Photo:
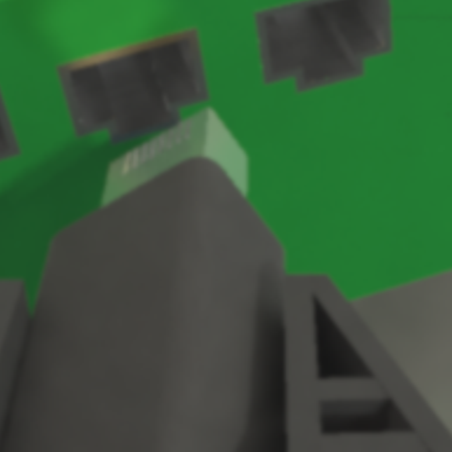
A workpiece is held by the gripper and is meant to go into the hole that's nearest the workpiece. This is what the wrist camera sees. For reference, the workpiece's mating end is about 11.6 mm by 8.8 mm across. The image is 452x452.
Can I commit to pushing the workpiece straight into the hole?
Not yet. Tilt the workpiece's tail end 14° right and 13° farther from the camera, pivoting on its tip. Turn it 24° clockwise, as seen from its tail end. Move the workpiece 0.0015 m left and 0.0042 m closer to the camera. Then slide it straight in.
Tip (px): [178, 159]
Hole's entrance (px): [134, 82]
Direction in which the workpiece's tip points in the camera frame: [-0.04, -0.61, 0.79]
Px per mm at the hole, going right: 10.0
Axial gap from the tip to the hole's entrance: 0.0085 m
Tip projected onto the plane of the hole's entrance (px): [160, 108]
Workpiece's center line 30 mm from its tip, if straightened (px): [266, 392]
